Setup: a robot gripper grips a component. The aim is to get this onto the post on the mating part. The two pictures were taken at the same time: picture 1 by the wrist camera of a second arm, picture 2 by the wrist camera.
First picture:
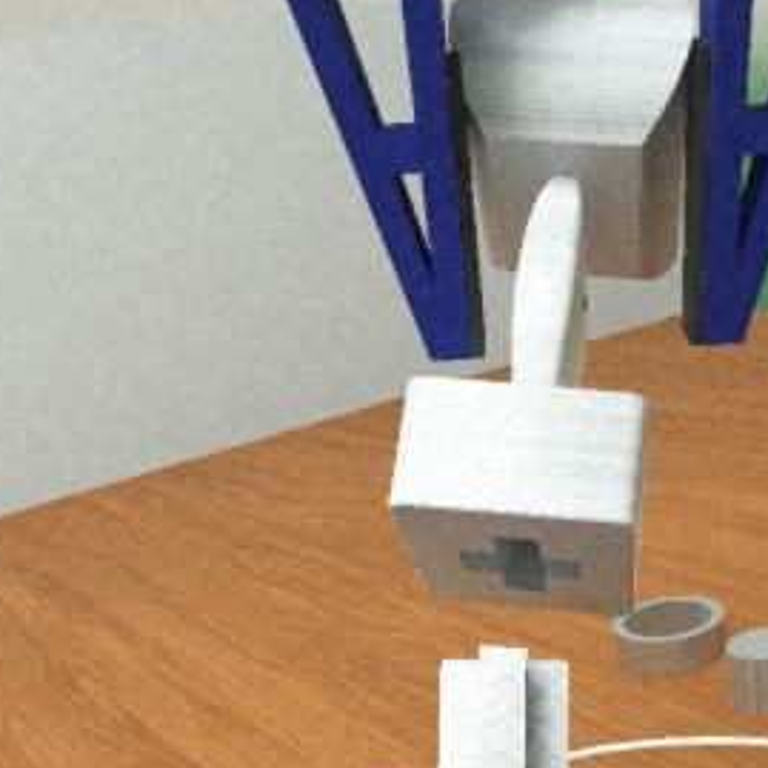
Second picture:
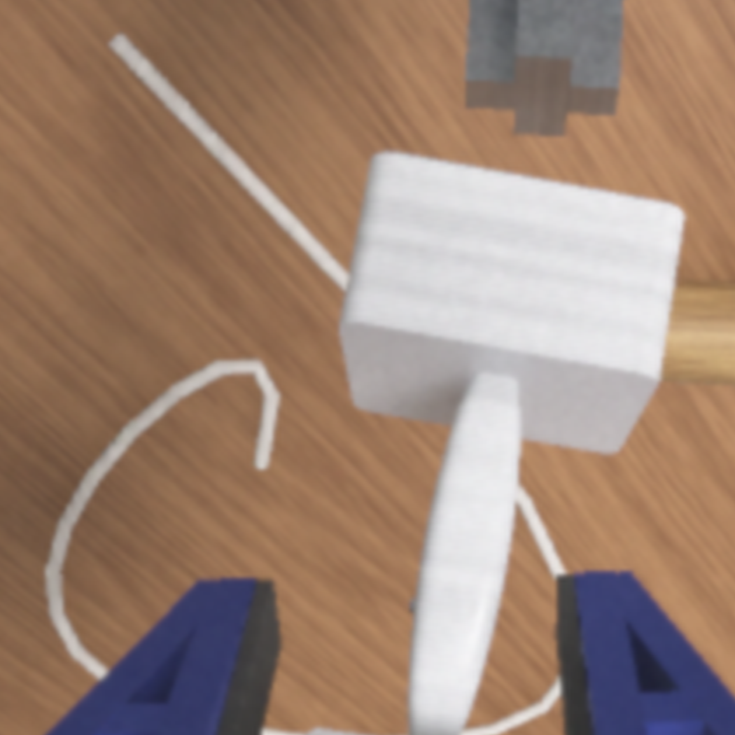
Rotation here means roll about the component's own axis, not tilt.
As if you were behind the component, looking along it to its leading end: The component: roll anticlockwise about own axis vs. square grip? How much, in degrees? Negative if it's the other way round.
-3
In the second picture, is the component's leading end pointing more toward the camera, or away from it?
away
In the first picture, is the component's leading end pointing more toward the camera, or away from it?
toward
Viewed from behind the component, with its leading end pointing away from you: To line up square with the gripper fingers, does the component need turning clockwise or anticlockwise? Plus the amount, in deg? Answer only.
anticlockwise, 3°
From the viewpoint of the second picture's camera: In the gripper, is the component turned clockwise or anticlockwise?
clockwise
